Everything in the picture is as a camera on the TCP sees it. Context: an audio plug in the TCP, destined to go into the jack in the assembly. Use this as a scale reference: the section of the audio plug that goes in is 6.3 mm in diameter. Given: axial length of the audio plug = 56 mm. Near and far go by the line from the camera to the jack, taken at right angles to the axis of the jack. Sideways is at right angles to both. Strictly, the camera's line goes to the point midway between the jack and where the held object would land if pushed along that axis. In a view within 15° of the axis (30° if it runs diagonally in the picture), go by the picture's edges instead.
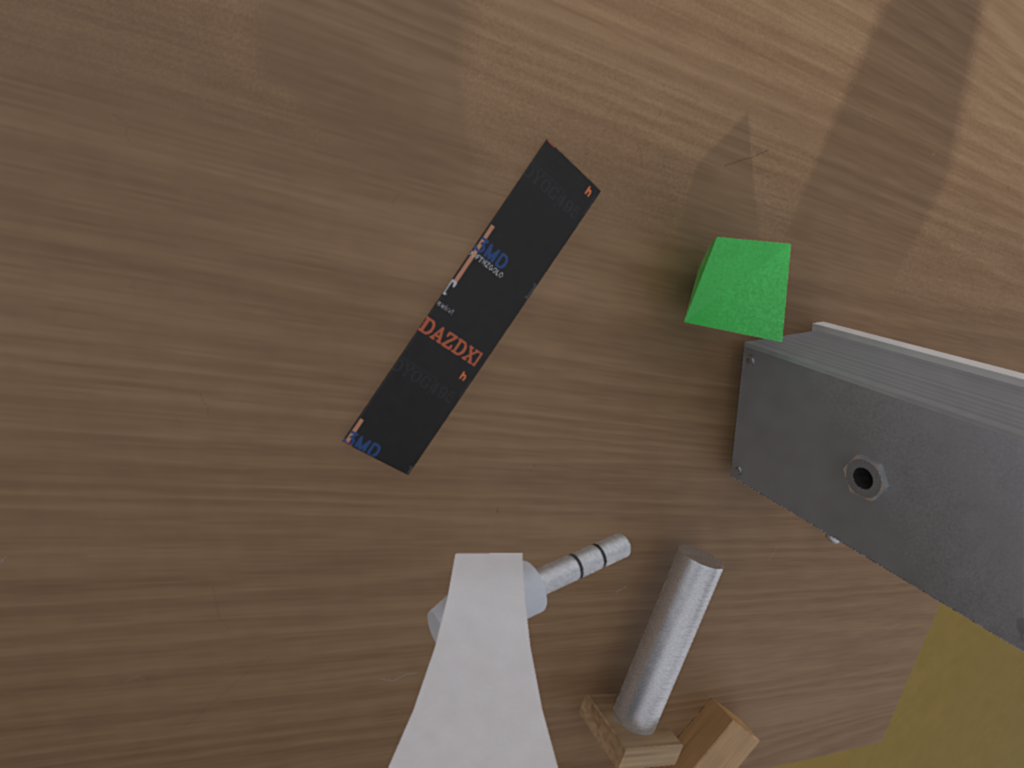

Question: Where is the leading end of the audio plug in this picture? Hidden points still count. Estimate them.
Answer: [624, 543]
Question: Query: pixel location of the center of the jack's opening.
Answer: [863, 478]
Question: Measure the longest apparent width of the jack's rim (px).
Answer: 24
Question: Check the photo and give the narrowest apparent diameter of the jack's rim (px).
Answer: 18
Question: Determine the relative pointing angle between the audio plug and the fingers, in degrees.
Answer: 57
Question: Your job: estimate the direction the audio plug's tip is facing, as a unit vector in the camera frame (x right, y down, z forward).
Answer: [0.84, -0.21, 0.51]
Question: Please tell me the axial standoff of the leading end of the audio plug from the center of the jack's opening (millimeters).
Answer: 87
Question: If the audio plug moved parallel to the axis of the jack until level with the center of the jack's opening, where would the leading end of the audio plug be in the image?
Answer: [859, 476]
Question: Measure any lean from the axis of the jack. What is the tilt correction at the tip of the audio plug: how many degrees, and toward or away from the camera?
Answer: 7° toward the camera
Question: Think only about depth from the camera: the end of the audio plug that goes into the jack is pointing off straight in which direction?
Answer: Away from the camera
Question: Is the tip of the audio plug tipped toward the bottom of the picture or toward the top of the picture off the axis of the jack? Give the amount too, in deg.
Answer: 7° up
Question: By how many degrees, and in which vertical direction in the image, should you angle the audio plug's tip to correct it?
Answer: 7° down
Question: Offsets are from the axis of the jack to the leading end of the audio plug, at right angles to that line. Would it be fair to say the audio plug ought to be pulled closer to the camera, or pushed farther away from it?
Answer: pulled
